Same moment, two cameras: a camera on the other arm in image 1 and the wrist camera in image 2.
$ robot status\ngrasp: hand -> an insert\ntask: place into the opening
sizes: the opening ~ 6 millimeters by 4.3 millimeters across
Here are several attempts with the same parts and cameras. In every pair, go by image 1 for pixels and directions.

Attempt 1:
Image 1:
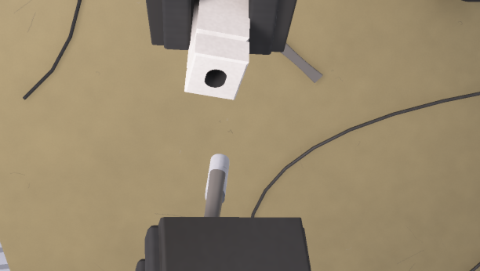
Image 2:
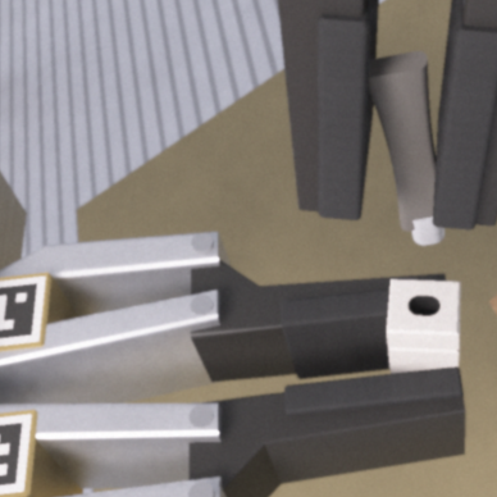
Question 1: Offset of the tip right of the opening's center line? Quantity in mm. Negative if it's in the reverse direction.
1.8

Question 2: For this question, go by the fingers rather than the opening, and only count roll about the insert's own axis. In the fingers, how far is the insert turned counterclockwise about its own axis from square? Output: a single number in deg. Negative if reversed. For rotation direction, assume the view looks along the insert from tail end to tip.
10.7

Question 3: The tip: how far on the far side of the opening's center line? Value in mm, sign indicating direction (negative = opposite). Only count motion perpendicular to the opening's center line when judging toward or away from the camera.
1.4
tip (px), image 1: (220, 161)

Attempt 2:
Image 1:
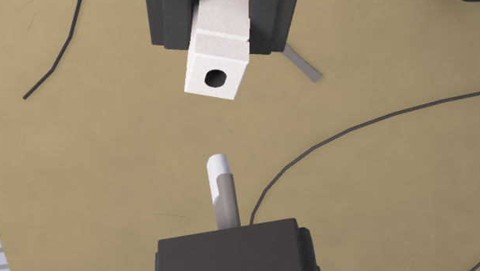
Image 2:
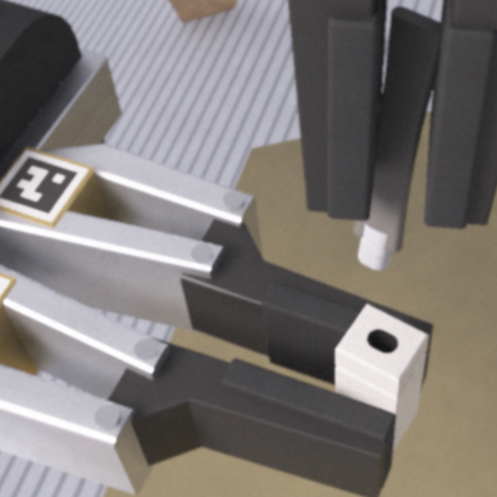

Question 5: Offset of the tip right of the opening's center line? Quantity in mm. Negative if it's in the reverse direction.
1.2

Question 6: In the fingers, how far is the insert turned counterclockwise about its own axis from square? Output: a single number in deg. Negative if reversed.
-25.1

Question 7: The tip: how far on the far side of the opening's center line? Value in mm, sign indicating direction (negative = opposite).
-2.9
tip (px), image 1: (217, 160)

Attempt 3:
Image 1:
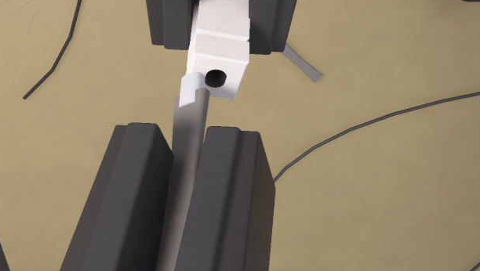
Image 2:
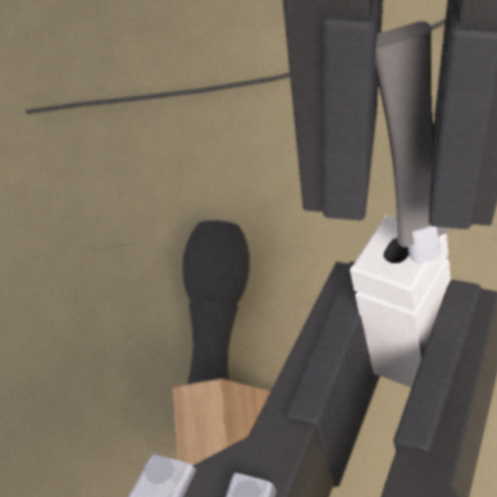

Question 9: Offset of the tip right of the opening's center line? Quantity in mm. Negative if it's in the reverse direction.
-4.6

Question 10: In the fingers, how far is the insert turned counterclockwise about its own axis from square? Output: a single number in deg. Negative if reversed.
22.1

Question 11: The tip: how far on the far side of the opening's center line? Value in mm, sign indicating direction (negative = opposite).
0.2
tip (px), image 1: (193, 78)
